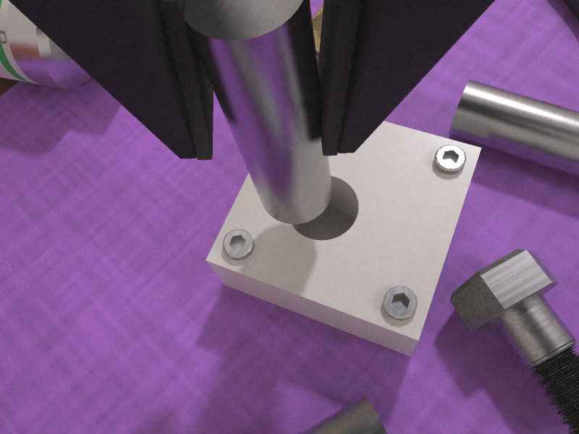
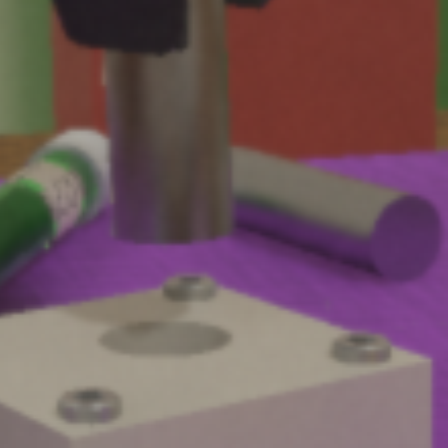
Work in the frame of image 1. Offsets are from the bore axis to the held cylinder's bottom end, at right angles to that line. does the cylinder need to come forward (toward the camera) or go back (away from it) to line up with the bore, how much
back, 0.8 mm

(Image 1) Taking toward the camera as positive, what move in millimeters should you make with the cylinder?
-0.8 mm

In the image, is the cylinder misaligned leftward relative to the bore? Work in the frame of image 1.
Yes

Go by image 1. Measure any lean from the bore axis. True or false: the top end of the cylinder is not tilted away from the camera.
True
